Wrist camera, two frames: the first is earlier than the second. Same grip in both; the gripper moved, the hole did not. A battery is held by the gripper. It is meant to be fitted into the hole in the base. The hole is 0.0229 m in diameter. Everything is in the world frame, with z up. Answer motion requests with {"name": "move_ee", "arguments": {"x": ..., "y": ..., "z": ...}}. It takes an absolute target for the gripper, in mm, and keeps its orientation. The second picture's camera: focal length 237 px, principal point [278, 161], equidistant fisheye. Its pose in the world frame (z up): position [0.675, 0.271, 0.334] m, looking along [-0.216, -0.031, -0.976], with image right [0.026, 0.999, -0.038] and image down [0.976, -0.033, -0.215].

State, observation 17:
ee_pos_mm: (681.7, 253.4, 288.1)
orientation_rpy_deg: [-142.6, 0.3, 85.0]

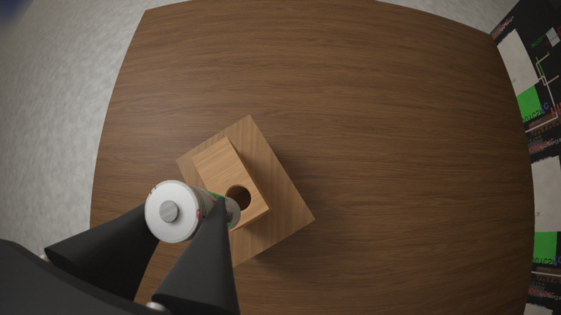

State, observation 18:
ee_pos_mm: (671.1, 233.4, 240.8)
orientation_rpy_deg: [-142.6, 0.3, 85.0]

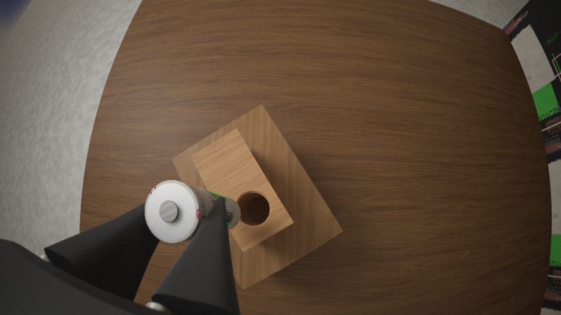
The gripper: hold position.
{"name": "move_ee", "arguments": {"x": 671.1, "y": 233.4, "z": 240.8}}
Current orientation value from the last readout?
[-142.6, 0.3, 85.0]
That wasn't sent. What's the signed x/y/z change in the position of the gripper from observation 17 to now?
(-10.6, -20.0, -47.3)
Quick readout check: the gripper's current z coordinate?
240.8
